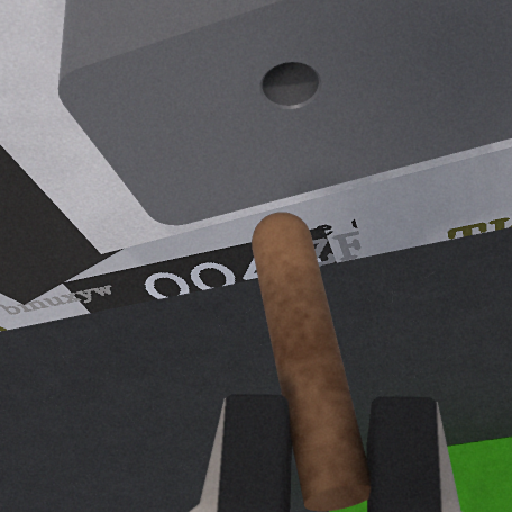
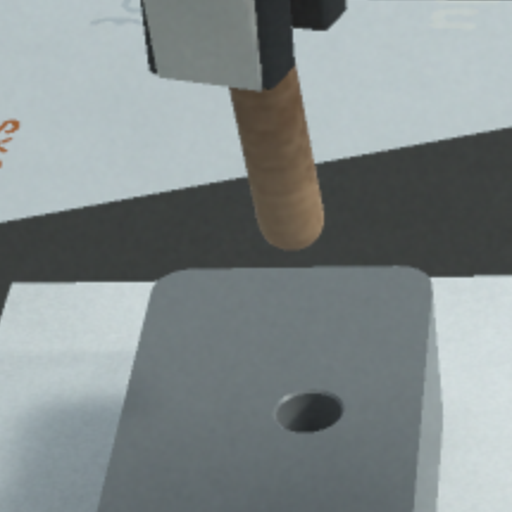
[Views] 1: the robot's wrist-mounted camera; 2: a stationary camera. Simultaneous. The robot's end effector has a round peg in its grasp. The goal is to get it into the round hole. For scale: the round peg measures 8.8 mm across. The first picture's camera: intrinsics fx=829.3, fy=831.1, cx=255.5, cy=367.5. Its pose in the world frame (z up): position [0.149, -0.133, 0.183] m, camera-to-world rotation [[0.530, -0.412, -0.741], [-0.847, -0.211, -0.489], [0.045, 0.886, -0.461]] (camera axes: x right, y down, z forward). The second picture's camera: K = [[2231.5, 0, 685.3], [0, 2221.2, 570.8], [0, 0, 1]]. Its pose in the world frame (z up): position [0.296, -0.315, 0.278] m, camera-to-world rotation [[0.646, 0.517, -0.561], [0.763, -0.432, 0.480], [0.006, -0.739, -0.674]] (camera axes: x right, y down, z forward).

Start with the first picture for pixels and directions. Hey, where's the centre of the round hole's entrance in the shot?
(290, 86)

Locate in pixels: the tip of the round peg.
(276, 219)

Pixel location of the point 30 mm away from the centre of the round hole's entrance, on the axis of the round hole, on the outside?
(303, 237)

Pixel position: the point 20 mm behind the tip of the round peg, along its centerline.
(302, 334)

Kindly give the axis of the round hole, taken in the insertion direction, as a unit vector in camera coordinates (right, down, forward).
[-0.05, -0.89, 0.46]

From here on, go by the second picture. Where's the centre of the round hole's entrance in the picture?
(308, 410)

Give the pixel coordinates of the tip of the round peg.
(295, 242)

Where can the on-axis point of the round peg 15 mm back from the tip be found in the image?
(278, 154)

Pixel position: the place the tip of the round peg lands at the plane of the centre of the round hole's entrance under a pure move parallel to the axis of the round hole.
(316, 394)

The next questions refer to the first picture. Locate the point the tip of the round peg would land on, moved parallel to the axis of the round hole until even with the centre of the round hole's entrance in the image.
(267, 89)

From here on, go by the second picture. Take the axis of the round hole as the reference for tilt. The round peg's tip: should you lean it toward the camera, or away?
toward

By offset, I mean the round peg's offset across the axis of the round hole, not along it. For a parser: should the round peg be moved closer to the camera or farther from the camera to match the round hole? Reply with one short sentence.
It should be moved closer to the camera.

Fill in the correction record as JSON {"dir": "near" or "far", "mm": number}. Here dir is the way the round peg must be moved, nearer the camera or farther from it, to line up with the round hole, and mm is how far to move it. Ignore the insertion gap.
{"dir": "near", "mm": 3.6}

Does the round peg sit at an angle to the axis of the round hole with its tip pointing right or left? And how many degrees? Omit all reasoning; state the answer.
right, 3°
